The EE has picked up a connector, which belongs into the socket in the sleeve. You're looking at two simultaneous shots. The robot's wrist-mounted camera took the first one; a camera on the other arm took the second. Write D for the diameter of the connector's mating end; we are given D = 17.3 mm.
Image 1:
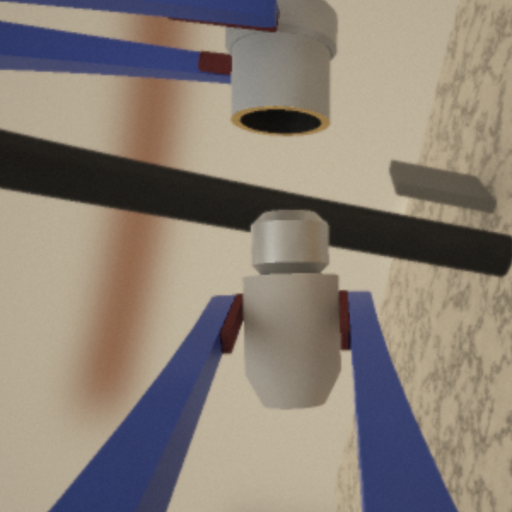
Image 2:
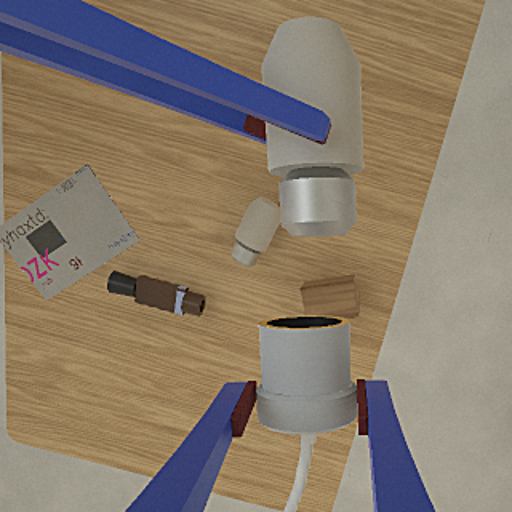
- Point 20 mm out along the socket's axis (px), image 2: (301, 234)
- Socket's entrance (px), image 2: (304, 322)
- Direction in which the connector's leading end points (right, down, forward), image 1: [-0.03, -1.00, 0.05]
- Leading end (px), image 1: (289, 214)
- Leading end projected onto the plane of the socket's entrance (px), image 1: (290, 127)
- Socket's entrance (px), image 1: (280, 122)
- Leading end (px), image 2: (319, 235)
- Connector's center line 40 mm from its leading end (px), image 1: (294, 394)
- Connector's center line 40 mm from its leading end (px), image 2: (310, 42)
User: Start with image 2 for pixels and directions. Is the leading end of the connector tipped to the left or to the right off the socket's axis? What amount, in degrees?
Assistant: Right, 1 deg
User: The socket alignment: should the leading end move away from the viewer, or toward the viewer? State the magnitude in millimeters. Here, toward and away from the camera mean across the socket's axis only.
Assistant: Toward, 1.4 mm
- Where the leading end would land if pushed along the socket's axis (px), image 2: (321, 320)
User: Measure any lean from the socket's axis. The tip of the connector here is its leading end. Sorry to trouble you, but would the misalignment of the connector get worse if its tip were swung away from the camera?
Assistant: No
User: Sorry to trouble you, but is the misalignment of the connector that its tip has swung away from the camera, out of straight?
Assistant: No
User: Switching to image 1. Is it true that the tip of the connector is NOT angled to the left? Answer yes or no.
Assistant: no
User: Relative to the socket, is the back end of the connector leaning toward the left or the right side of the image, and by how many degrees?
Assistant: Toward the right side, 2 degrees
